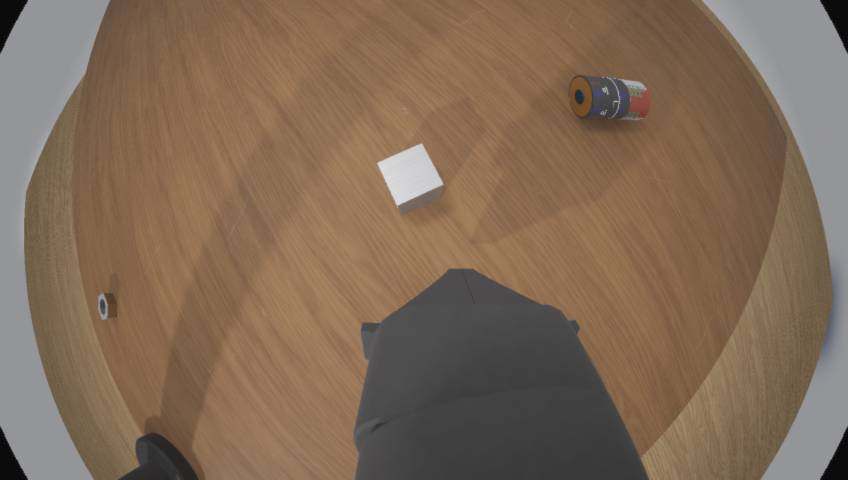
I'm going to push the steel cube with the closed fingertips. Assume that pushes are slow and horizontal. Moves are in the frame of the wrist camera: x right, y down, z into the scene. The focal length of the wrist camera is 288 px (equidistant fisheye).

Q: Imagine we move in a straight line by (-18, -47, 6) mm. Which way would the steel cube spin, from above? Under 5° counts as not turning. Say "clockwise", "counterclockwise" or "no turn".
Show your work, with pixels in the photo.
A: The push goes from (460, 272) to (427, 189).
In the photo, it goes mostly up.
The center of mass is at (411, 181).
The push's line passes right of the center of mass.
Pushing up, right of the center of mass, turns it counterclockwise.
Answer: counterclockwise
